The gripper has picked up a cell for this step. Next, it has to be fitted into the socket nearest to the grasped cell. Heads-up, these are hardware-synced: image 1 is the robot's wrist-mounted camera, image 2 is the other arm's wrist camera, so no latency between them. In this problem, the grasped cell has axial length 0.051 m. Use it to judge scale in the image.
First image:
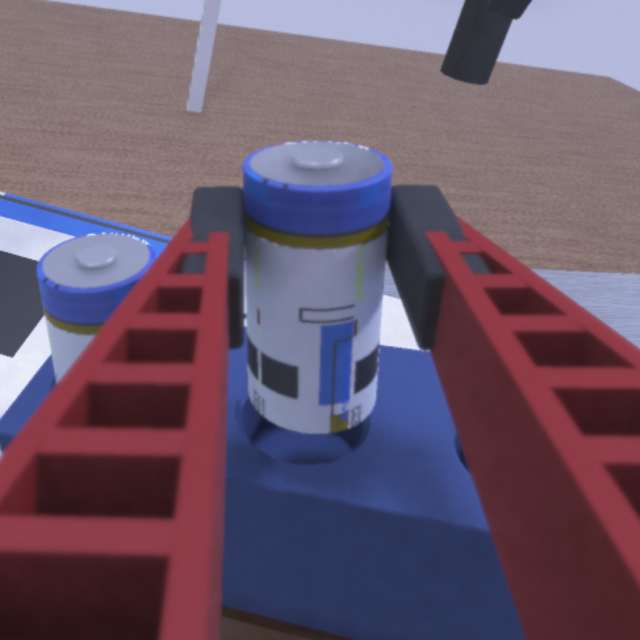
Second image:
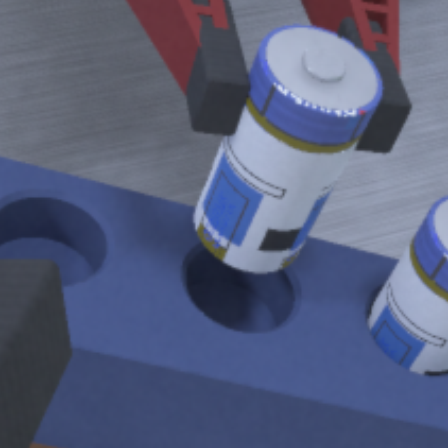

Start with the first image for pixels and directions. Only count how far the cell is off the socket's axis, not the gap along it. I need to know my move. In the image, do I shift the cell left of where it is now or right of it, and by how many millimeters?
Left of it, 1.8 mm

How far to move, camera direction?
6.2 mm away from the camera.

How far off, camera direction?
6.2 mm too close to the camera.

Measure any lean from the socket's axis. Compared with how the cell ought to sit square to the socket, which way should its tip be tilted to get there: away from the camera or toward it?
Away from the camera

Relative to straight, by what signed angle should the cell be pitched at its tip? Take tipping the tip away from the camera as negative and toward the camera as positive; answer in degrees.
-2°

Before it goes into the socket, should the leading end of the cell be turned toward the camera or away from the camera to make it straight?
away
